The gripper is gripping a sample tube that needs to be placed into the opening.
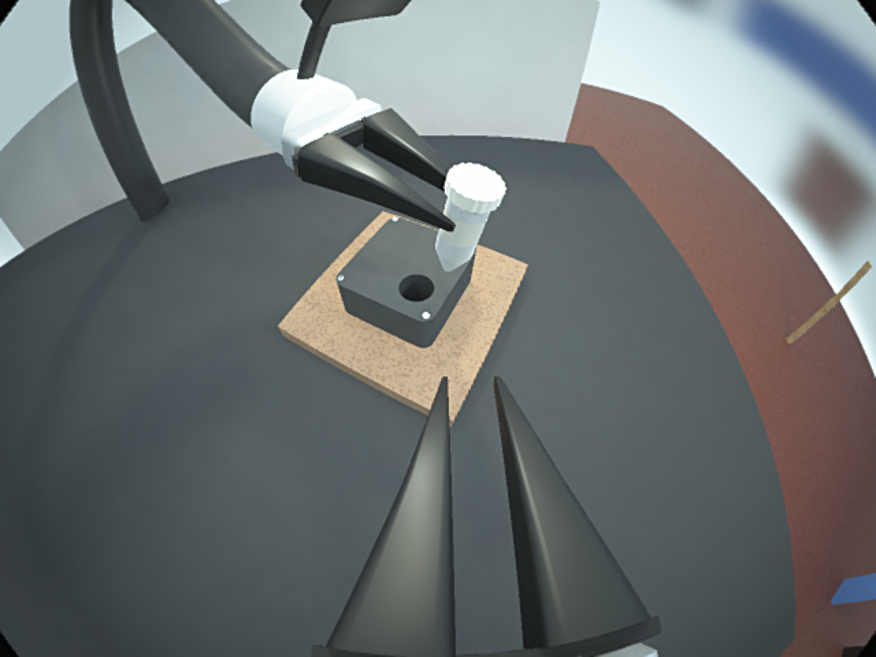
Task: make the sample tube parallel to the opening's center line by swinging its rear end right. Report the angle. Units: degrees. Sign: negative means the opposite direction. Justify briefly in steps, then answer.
Tip at [447, 268]
50 mm back along its center line: [463, 221]
If it were straight, that would be at [452, 213]
The difference has a component of 10.6 px right
At about 1.64 px/mm, that's 10.6 / 1.64 = 6.5 mm
Its rear end leans asin(6.5 / 50) = 7° that way, so its tip points left
=> -7
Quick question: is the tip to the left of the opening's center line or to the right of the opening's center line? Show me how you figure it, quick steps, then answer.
Tip at [447, 268], opening at [416, 287]
Gap along the axis ≈ 12.6 mm
Pushed straight in, it lands at [446, 279]
Its miss has a component of 29.7 px right
Scale that way ≈ 1.34 px/mm
Offset = 29.7 / 1.34 = 22.2 mm
=> right
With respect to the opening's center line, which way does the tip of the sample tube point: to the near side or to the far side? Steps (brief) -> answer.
Tip at [447, 268]
50 mm back along its center line: [463, 221]
If it were straight, that would be at [452, 213]
The difference has a component of 5.6 px to the near side
At about 1.0 px/mm, that's 5.6 / 1.0 = 5.6 mm
Its rear end leans asin(5.6 / 50) = 6° that way, so its tip points to the far side
=> far side
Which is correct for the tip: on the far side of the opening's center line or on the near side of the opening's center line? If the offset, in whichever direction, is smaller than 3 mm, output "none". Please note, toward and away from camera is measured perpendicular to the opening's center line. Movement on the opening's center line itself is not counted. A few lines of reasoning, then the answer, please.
Tip at [447, 268], opening at [416, 287]
Gap along the axis ≈ 12.6 mm
Pushed straight in, it lands at [446, 279]
Its miss has a component of 9.1 px to the far side
Scale that way ≈ 1.02 px/mm
Offset = 9.1 / 1.02 = 8.9 mm
=> far side
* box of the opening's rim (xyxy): [398, 274, 434, 301]
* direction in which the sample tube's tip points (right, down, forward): [-0.17, 0.43, 0.89]
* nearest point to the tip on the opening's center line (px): [416, 276]
